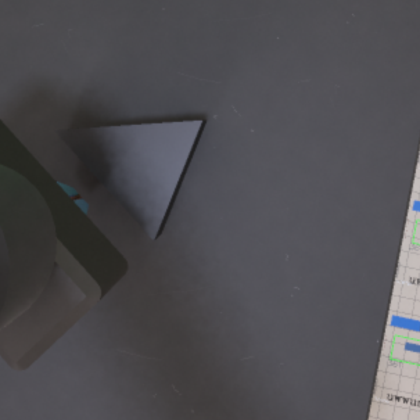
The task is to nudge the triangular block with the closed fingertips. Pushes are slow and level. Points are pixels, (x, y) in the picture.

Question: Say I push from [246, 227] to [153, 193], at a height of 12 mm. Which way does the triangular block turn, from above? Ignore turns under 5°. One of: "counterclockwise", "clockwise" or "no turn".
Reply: clockwise
